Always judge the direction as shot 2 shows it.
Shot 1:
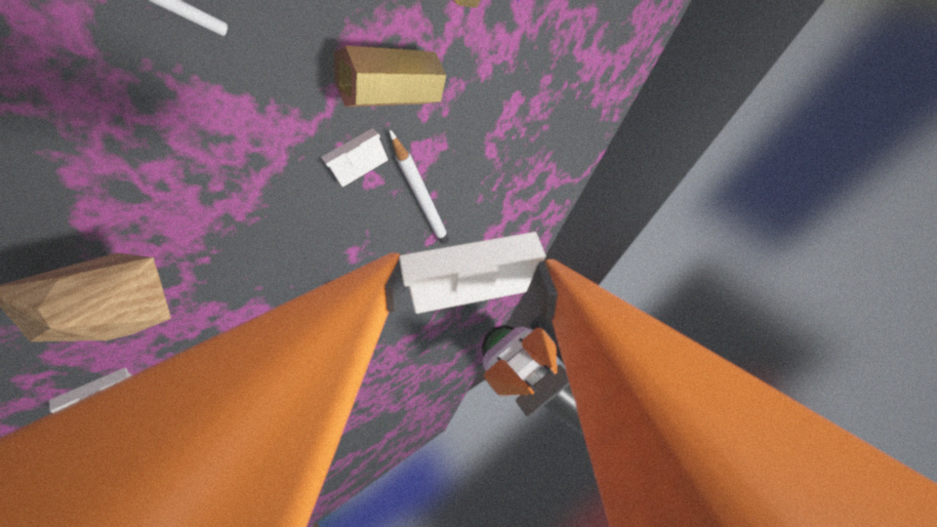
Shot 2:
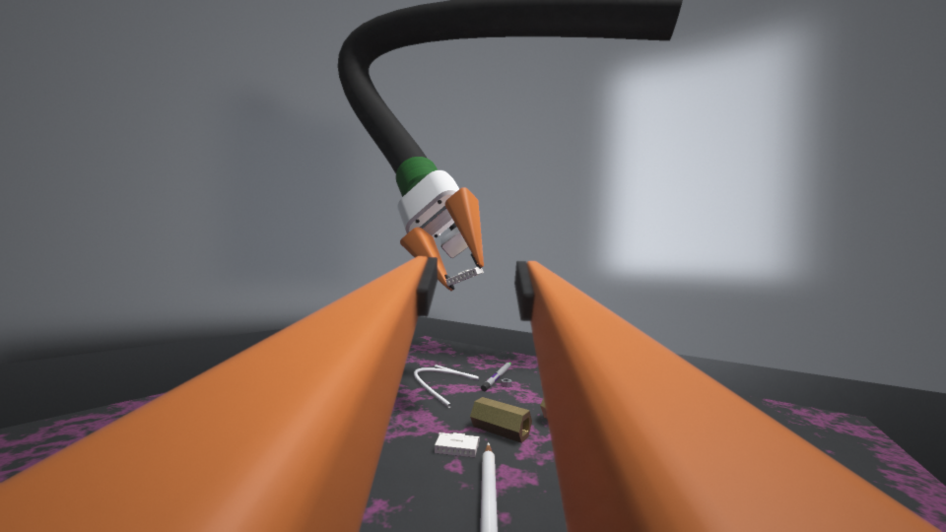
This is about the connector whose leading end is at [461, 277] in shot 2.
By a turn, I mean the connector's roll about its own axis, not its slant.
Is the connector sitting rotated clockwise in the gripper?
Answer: yes
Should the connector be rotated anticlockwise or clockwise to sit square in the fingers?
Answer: anticlockwise
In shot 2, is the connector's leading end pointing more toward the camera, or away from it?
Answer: toward
